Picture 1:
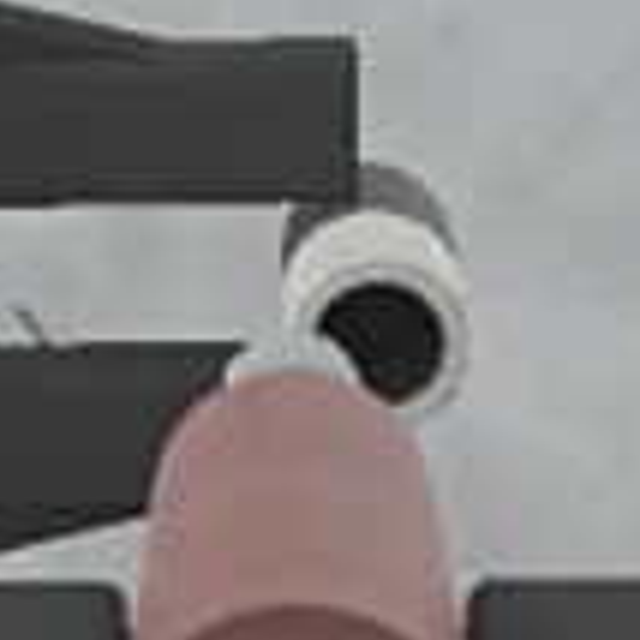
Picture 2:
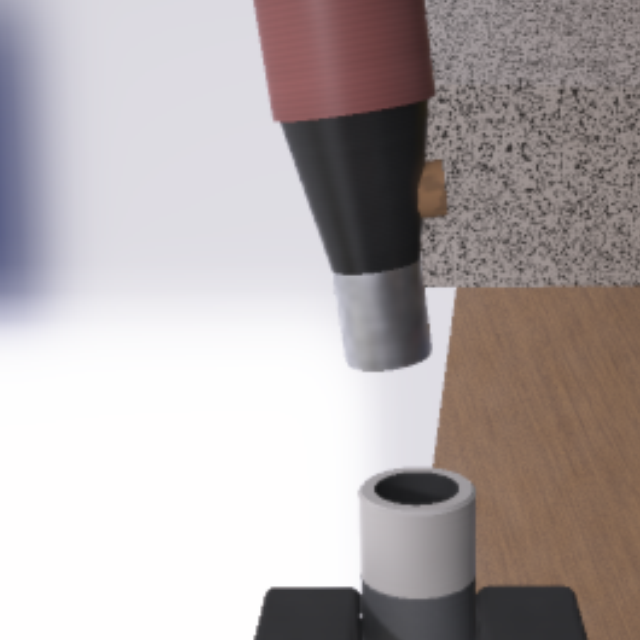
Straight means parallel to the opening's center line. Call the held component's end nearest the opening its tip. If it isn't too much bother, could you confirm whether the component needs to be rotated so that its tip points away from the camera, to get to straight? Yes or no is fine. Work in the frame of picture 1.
No
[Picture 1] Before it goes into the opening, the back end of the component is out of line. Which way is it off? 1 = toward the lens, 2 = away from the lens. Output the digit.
1
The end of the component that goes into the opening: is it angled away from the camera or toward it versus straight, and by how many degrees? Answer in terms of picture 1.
Away from the camera, 6.5°
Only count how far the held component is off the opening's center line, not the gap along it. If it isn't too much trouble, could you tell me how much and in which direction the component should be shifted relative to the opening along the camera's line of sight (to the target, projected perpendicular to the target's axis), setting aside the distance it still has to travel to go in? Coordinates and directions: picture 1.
2.9 mm away from the camera
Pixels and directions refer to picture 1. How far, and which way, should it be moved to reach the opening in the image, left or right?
6.0 mm right
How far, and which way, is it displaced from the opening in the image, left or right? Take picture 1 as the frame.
6.0 mm left
